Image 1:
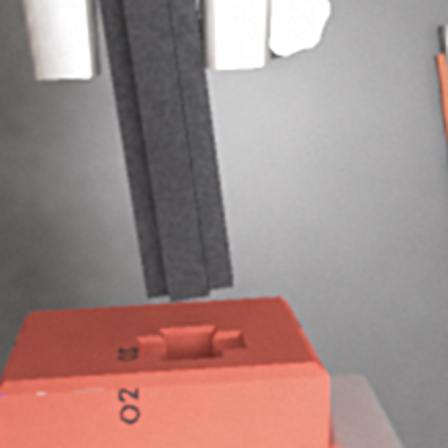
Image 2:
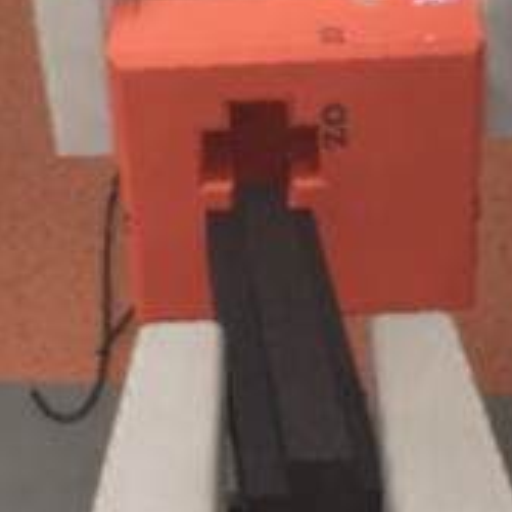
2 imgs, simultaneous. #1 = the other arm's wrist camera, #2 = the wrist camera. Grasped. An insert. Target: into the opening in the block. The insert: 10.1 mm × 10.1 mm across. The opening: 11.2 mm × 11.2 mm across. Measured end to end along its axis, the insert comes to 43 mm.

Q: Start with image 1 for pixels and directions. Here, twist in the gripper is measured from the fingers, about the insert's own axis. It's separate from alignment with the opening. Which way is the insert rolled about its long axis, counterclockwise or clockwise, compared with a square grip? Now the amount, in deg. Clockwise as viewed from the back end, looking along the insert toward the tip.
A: 5 degrees clockwise
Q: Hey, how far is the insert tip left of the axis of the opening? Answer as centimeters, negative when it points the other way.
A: -0.04
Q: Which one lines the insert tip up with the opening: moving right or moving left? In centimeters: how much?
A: 0.04 cm left
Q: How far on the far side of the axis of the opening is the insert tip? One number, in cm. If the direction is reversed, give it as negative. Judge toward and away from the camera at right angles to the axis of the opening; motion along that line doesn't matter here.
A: +0.52
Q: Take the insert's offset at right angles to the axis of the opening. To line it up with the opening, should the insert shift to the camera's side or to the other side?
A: the camera's side
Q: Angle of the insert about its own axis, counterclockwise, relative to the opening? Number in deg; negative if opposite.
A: -4
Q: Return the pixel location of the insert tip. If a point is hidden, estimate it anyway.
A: (190, 288)
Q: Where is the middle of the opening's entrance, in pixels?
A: (190, 342)
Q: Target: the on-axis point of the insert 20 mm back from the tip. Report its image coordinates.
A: (165, 114)
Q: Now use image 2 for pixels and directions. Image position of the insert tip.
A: (258, 229)
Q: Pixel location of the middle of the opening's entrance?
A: (261, 157)
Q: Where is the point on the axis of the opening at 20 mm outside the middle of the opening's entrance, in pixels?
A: (262, 258)
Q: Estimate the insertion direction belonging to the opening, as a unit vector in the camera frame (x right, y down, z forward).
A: [-0.01, -0.51, 0.86]
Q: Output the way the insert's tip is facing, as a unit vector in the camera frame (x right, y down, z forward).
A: [-0.10, -0.51, 0.85]
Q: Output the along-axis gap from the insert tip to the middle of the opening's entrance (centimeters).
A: 0.50
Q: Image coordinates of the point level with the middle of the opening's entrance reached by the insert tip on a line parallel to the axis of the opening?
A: (258, 205)
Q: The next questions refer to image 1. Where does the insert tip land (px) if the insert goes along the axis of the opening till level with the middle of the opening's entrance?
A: (192, 329)
